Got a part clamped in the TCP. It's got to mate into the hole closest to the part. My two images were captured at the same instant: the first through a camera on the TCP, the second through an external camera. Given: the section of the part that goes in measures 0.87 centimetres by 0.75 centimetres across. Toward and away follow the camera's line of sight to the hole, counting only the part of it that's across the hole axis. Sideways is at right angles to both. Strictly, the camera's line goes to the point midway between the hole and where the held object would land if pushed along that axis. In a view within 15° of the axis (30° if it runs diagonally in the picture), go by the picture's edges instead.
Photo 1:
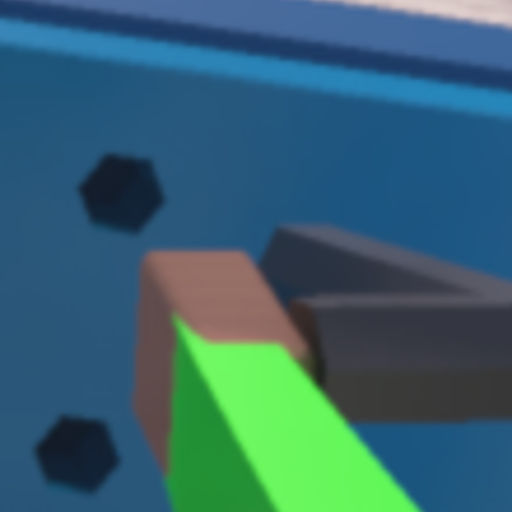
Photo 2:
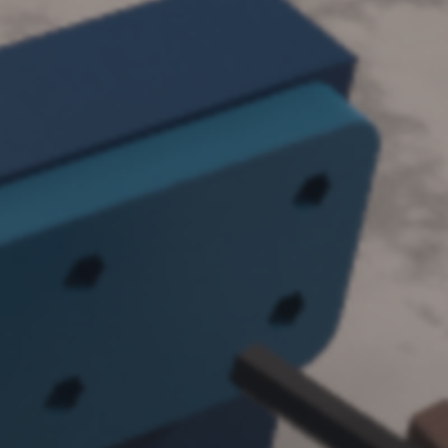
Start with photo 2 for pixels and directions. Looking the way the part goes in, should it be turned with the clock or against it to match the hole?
With it
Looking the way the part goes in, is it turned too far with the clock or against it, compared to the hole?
Against it
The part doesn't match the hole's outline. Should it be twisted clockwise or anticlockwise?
clockwise
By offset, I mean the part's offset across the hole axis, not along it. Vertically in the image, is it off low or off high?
High
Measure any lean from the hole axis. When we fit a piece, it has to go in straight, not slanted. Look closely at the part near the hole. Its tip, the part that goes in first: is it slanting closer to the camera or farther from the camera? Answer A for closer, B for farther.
B
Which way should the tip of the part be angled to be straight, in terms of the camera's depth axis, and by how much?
Toward the camera, 8°
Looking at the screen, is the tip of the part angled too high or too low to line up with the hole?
Too low
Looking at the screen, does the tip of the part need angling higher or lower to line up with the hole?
Higher
